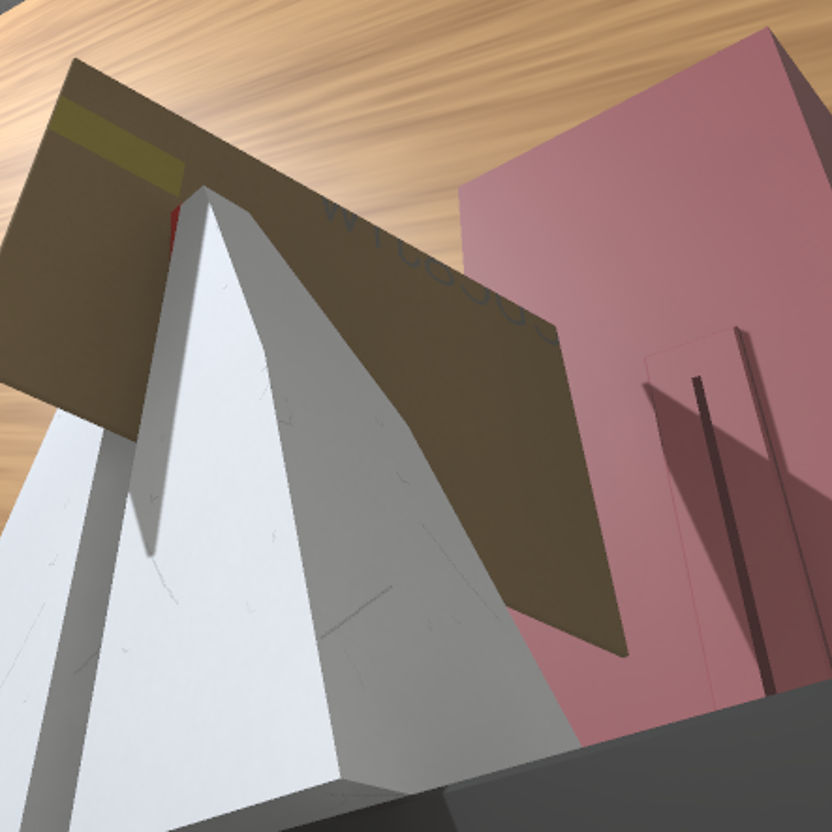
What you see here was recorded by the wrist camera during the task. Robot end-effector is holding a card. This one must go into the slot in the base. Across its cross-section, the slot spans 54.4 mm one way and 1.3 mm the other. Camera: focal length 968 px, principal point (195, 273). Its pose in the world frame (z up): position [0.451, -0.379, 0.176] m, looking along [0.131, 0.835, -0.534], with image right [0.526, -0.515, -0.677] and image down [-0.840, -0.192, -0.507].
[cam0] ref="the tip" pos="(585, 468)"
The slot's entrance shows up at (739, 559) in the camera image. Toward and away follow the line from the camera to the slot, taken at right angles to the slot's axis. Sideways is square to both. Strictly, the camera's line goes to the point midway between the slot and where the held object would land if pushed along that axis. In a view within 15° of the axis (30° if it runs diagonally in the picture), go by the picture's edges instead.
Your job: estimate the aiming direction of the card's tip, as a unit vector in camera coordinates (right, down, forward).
[0.86, 0.44, 0.28]

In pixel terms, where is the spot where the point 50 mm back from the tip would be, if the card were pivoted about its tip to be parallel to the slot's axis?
(352, 300)

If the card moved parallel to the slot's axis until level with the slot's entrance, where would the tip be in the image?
(621, 495)

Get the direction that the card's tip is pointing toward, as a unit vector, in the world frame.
[0.12, -0.29, -0.95]

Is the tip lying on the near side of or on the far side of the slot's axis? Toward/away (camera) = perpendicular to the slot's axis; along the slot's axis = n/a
Far side

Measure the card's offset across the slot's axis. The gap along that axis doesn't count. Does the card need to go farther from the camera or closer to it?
Closer to the camera, by 18.2 mm.

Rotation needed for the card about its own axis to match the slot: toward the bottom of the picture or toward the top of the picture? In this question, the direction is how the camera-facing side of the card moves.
Down

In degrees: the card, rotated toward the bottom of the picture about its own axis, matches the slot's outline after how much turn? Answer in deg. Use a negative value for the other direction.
7

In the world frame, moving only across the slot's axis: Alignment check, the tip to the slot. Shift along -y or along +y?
-y

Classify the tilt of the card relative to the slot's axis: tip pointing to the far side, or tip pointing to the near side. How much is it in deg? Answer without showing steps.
Near side, 12°
